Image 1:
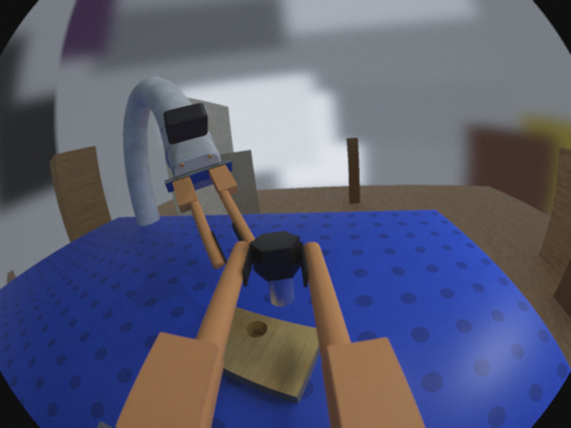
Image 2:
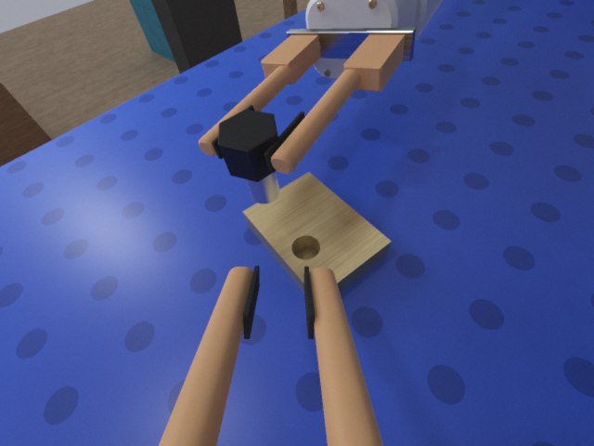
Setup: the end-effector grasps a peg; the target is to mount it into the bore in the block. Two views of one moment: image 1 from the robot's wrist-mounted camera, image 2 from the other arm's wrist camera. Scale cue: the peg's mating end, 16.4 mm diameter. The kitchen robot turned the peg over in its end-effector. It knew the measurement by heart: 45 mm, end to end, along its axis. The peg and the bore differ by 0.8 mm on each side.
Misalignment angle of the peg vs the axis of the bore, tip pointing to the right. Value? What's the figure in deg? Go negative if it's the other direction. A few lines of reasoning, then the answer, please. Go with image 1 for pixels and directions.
Tip at (282, 298)
30 mm back along its center line: (277, 261)
If it were straight, that would be at (277, 262)
The difference has a component of 0.6 px to the right
At about 1.64 px/mm, that's 0.6 / 1.64 = 0.4 mm
Its top leans asin(0.4 / 30) = 1° that way, so its tip points to the left
Answer: -1
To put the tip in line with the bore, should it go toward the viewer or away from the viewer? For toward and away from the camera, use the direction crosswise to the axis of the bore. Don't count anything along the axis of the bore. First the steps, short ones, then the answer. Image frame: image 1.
Image 1: tip at (282, 298), bore at (256, 329)
Image 2: tip at (265, 192), bore at (305, 247)
Let g be the gap along the axis, d the offset away from image 1's camera, and s the offset to the right in image 1
s ≈ 24.2 mm
In image 1 it looks 15.1 mm out along the axis: 0.65 g + 0.76 d - 0.08 s = 15.1
In image 2 it looks 33.1 mm out along the axis: 0.53 g - 0.8 d + 0.29 s = 33.1
Solving: g = 36.2 mm, d = -8.6 mm
Answer: away
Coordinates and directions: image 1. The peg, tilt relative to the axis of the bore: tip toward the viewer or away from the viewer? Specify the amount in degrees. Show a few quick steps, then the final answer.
If it were straight, the peg would be seen about 47° from end-on
It's seen about 50° from end-on
Its top leans 50 - 47 = 3° away from the viewer, so its tip points toward the viewer
Answer: 3° toward
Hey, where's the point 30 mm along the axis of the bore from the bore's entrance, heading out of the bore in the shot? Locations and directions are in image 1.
(248, 304)
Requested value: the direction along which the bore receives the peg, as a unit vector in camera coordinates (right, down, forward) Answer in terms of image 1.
[0.10, 0.94, 0.33]
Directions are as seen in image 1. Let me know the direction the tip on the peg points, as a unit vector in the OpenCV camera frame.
[0.10, 0.95, 0.28]
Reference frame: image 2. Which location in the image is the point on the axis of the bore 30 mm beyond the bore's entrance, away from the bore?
(303, 218)
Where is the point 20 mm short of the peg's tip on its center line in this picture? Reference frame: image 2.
(258, 167)
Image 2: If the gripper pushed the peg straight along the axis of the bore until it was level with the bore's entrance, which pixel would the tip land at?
(274, 229)
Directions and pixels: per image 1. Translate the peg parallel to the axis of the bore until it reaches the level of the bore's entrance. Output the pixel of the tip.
(287, 330)
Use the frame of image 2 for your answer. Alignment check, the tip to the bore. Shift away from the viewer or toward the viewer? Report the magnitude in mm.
18.0 mm toward
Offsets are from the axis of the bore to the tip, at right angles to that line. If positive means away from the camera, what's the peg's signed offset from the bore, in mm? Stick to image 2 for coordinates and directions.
+18.0 mm
